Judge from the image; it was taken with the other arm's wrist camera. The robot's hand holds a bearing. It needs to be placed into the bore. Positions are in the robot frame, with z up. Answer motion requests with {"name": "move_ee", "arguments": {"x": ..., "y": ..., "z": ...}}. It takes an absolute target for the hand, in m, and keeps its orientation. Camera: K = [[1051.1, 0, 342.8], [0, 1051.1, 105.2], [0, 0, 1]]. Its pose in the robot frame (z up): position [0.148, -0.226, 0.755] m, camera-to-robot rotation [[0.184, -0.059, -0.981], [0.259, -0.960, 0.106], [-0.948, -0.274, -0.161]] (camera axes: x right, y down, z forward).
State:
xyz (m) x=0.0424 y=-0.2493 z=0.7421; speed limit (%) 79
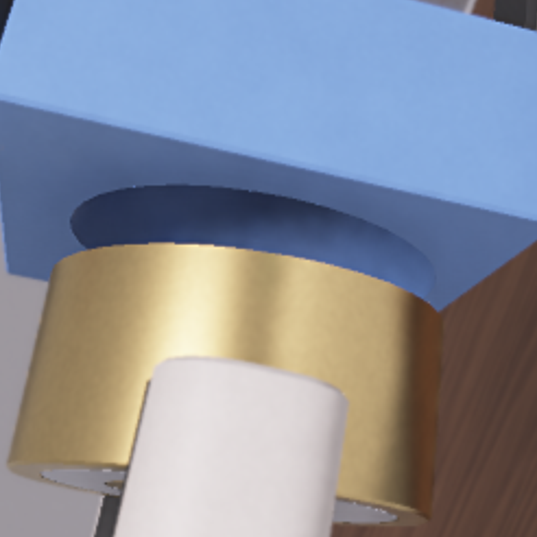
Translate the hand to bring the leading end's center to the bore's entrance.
{"name": "move_ee", "arguments": {"x": 0.0346, "y": -0.2448, "z": 0.7420}}
